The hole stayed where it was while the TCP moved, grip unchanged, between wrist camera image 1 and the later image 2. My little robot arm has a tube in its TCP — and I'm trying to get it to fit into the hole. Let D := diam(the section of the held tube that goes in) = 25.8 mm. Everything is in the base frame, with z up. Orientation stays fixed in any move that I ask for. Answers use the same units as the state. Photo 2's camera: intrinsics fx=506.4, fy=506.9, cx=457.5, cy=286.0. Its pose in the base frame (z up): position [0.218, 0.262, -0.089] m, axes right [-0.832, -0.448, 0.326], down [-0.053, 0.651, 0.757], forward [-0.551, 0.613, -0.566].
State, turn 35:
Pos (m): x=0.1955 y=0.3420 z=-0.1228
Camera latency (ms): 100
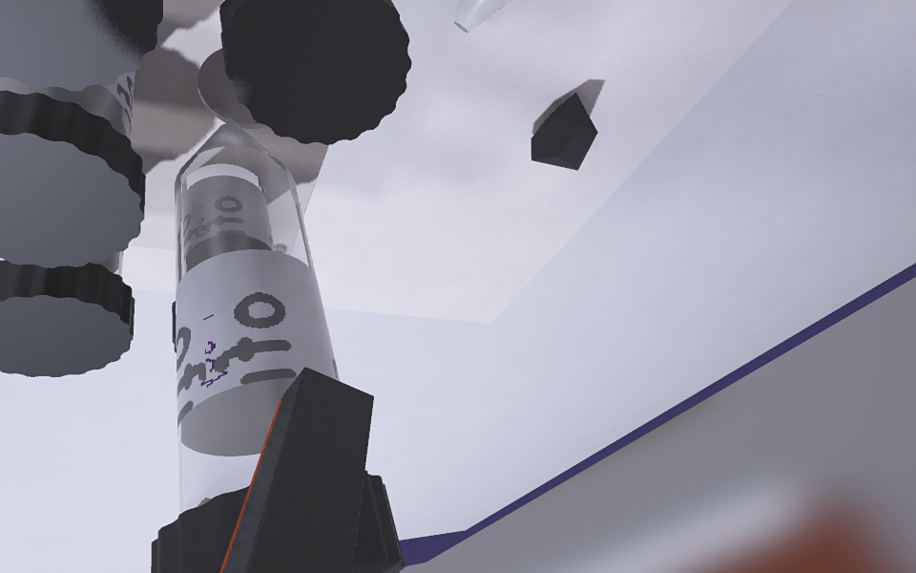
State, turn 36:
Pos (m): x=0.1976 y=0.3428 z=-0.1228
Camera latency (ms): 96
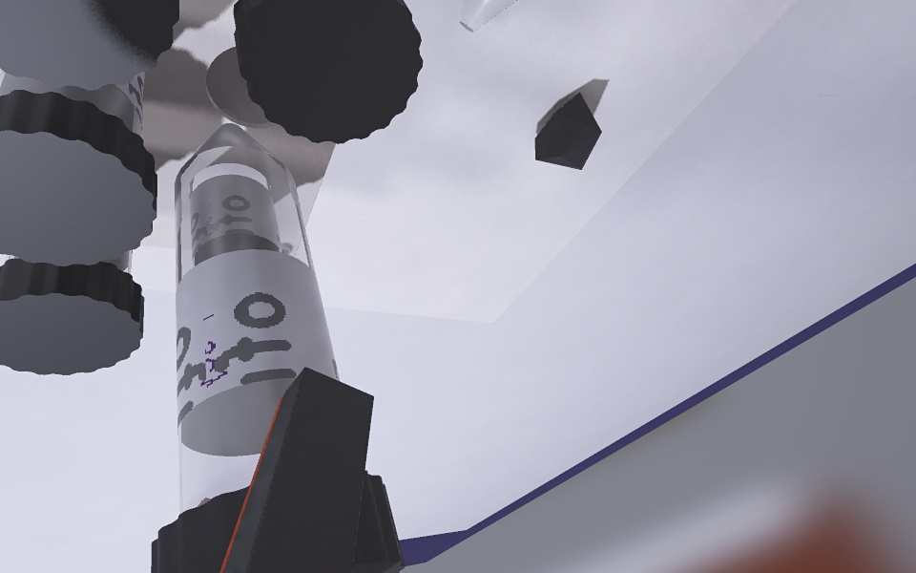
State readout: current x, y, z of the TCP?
x=0.1976 y=0.3428 z=-0.1228
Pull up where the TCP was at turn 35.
x=0.1955 y=0.3420 z=-0.1228
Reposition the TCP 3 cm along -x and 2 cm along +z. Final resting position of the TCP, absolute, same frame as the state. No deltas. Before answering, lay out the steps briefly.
Now at x=0.1976 y=0.3428 z=-0.1228
Move by x=-0.0300 y=0.0000 z=0.0200
x: 0.1976 - 0.0300 = 0.1676
y: 0.3428 + 0.0000 = 0.3428
z: -0.1228 + 0.0200 = -0.1028
Answer: x=0.1676 y=0.3428 z=-0.1028
